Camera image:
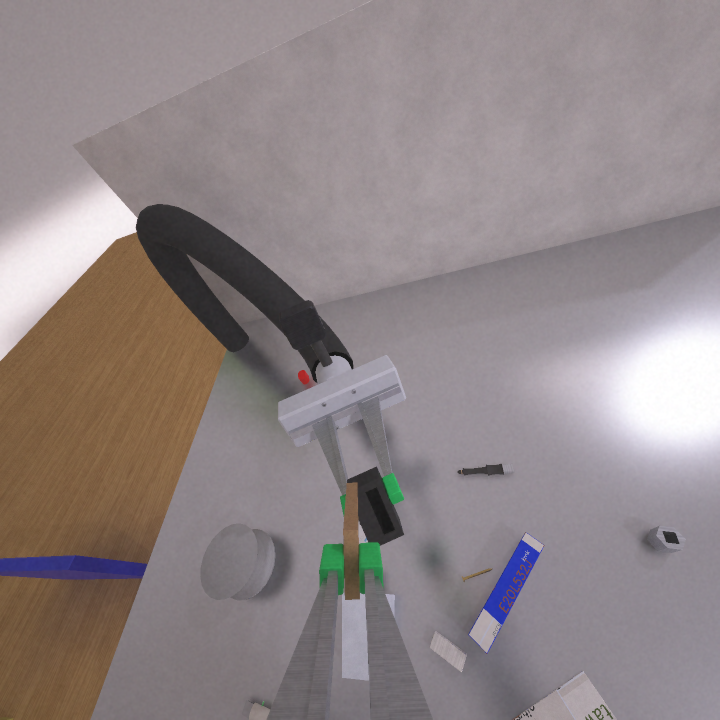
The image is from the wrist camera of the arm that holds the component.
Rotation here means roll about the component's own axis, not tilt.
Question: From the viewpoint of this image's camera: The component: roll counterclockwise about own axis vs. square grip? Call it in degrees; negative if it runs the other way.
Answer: 0.0
